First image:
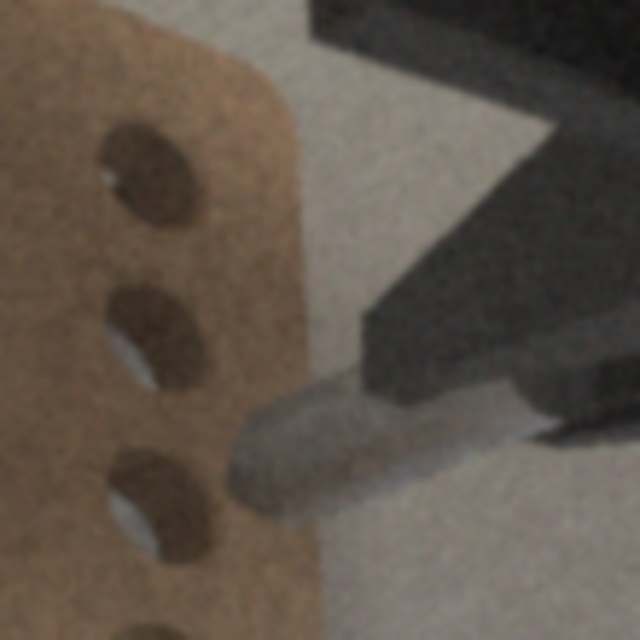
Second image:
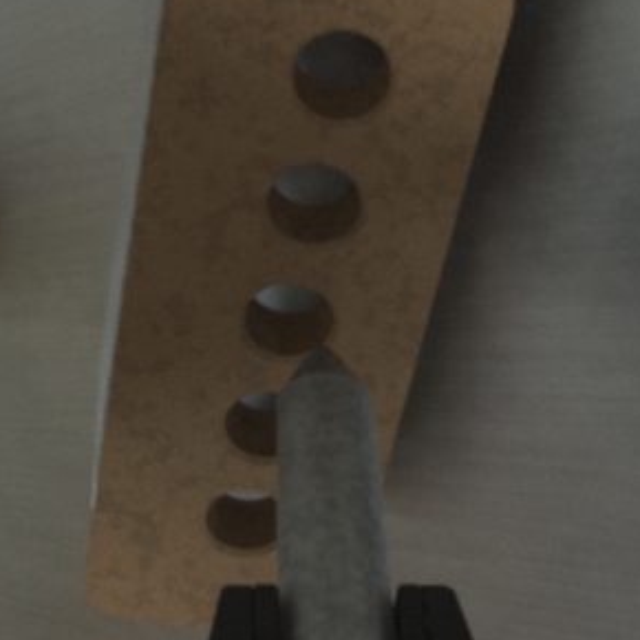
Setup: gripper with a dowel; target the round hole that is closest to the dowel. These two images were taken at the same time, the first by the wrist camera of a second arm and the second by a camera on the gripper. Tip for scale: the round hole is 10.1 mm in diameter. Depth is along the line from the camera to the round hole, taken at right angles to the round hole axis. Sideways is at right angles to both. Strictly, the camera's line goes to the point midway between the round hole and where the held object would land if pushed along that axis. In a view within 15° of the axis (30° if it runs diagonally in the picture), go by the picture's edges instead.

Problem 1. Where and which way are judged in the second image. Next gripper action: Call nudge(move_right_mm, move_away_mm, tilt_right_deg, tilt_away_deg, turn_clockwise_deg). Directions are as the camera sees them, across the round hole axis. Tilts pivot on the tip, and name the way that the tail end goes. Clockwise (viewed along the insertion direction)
nudge(-3.6, -0.1, -2, -10, 0)
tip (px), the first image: [234, 487]
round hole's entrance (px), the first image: [165, 502]
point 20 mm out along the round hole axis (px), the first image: [326, 383]
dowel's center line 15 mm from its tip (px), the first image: [365, 431]
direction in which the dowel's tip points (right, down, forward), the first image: [-0.61, 0.26, 0.75]
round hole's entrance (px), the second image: [288, 324]
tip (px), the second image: [322, 352]
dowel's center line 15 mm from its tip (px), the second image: [329, 490]
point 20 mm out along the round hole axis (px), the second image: [285, 479]
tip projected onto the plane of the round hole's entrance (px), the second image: [321, 325]
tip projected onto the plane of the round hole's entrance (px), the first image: [203, 510]
